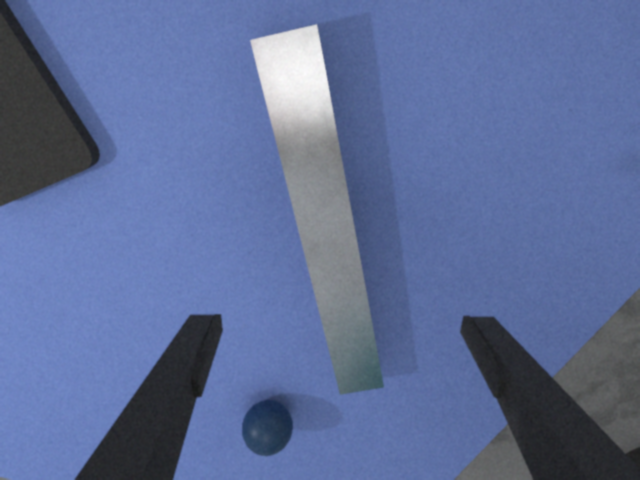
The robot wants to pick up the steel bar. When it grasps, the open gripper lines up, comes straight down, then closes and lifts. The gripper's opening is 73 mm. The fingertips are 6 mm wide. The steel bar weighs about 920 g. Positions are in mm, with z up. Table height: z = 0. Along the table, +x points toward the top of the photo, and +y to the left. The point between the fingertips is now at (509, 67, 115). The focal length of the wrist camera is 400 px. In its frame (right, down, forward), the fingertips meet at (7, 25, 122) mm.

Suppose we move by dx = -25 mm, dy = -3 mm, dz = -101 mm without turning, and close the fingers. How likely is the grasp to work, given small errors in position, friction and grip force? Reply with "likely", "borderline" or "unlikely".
borderline

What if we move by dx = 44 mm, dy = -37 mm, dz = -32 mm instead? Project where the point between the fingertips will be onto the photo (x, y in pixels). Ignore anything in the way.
(451, 153)

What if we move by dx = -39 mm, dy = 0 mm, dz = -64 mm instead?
(331, 306)
